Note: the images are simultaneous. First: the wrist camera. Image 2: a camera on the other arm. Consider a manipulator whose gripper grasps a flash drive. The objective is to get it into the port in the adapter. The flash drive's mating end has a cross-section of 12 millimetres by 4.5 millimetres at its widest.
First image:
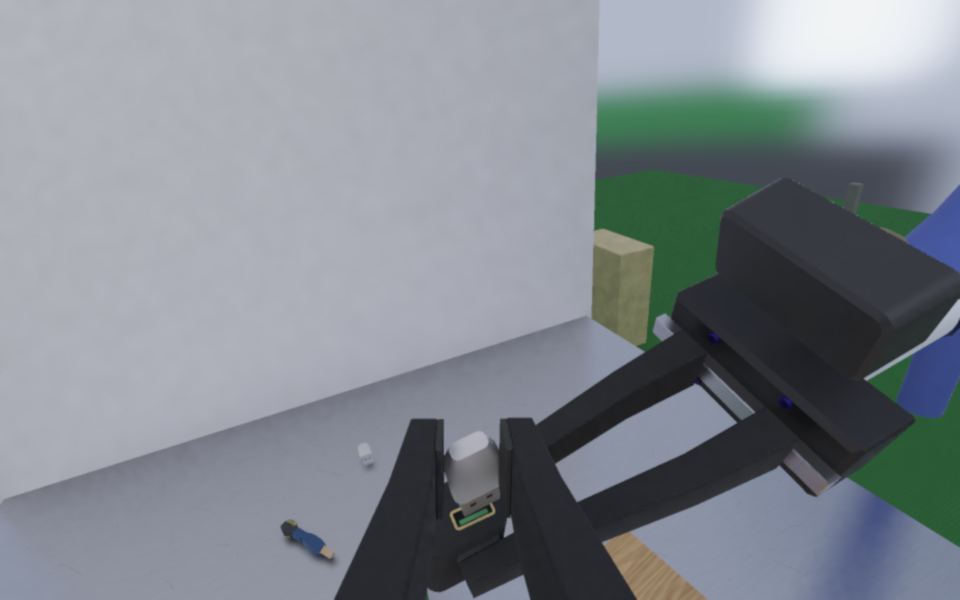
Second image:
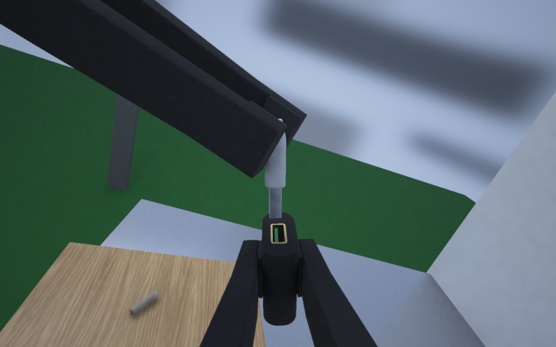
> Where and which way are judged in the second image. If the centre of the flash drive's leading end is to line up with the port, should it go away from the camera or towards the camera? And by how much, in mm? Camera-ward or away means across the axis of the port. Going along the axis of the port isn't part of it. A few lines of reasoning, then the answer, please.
The second image: leading end at (274, 212), port at (278, 233)
The first image: leading end at (479, 500), port at (472, 512)
Let g be the gap along the axis, d the offset away from the second image's camera, and s the offset to the right in the second image
s ≈ -1.5 mm
In the second image it looks 7.9 mm out along the axis: 0.82 g + 0.57 d = 7.9
In the first image it looks 1.9 mm across the axis (right is positive): -0.9 d - 0.44 s = 1.9
Solving: g = 10.6 mm, d = -1.4 mm
Answer: 1.4 mm away
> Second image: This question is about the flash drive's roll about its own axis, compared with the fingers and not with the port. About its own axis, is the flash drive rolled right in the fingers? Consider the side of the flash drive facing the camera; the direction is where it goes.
yes
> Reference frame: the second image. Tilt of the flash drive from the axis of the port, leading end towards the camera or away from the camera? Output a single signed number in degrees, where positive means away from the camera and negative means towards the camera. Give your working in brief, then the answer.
If it were straight, the flash drive would be seen about 60° from end-on
It's seen about 67° from end-on
Its rear end leans 67 - 60 = 7° away from the camera, so its leading end points towards the camera
Answer: -7
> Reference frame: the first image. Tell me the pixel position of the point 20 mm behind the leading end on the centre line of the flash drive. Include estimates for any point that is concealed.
(473, 472)
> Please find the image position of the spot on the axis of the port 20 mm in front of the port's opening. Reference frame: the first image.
(474, 483)
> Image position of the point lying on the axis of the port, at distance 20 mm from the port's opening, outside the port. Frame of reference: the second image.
(278, 188)
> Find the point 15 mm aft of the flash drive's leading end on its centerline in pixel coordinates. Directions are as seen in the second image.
(274, 175)
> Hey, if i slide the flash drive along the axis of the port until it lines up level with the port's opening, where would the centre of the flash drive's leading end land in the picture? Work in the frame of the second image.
(274, 235)
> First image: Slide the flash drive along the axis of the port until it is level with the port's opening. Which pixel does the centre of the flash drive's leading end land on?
(478, 515)
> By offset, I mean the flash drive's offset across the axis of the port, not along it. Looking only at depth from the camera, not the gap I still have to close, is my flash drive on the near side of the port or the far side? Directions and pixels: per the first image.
It's on the near side.
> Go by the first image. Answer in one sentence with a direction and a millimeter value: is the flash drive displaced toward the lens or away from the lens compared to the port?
It is displaced 0.7 mm toward the lens.
